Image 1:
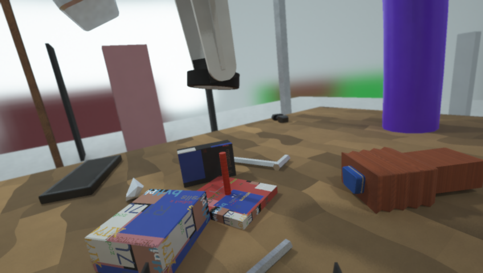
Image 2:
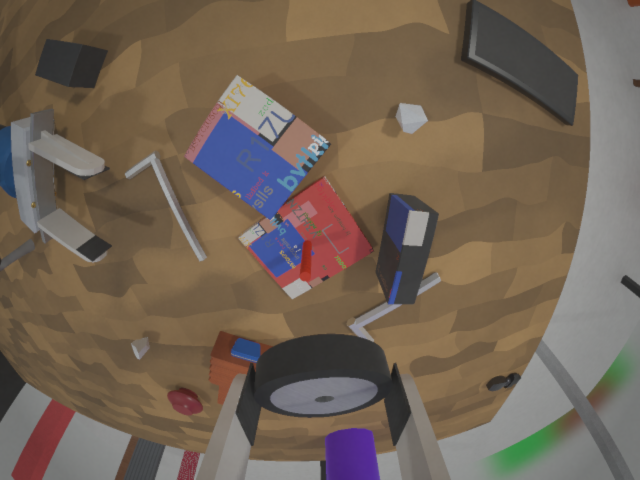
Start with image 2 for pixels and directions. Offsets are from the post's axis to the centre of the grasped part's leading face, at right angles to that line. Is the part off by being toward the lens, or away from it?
Away from the lens, 2 mm.
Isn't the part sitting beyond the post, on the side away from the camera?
Yes
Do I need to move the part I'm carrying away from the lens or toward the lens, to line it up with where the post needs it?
I need to move it toward the lens.
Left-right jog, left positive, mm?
7 mm
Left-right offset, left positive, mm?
-7 mm
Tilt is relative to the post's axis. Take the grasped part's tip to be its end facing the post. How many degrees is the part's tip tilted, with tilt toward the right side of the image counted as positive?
-4.0°
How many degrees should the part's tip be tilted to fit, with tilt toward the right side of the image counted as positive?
4.0°
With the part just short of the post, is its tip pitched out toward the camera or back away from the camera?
Out toward the camera
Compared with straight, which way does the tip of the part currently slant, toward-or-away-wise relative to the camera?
Toward the camera
